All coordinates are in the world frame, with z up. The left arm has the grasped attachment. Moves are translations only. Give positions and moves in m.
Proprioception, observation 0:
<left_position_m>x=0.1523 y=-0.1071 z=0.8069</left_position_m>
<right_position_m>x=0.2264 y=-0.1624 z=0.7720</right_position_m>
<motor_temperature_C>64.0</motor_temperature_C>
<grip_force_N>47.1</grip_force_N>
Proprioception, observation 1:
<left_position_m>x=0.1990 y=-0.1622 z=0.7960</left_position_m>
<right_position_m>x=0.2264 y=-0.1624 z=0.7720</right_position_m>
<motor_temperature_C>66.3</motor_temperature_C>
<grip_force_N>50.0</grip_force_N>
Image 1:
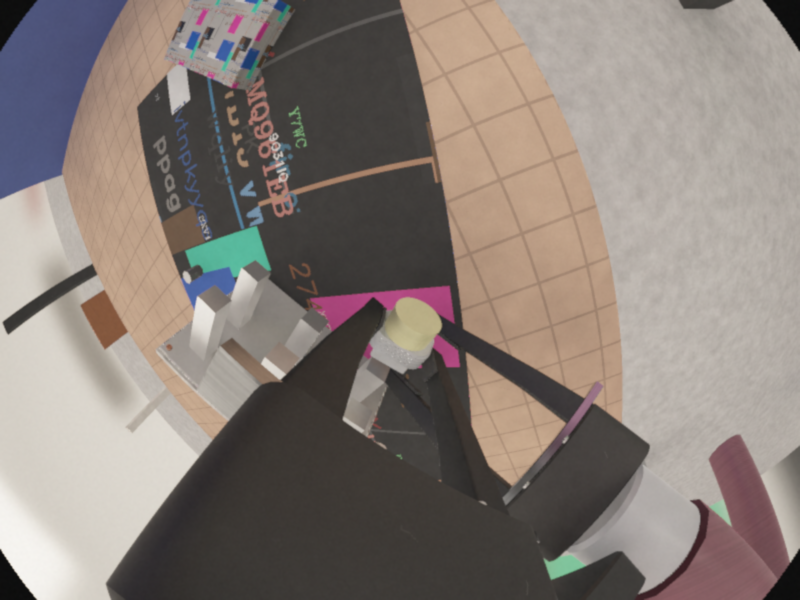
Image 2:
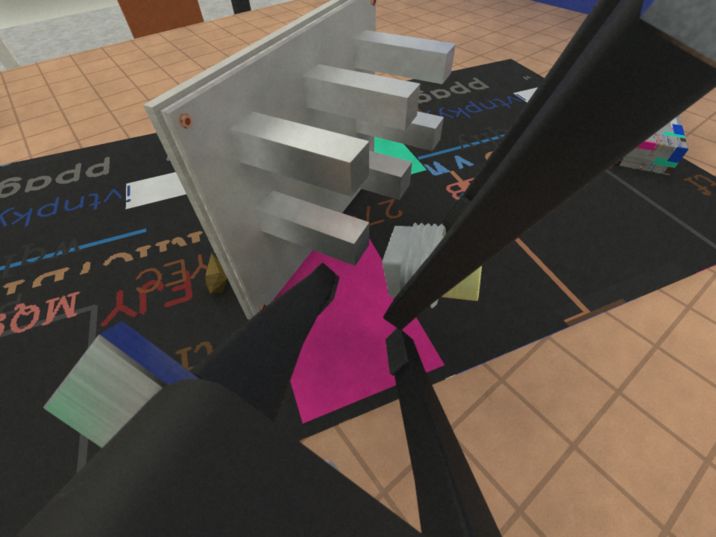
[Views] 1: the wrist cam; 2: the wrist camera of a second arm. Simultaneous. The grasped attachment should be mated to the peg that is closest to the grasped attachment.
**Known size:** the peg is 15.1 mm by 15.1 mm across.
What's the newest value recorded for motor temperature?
66.3 C
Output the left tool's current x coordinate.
0.1990 m
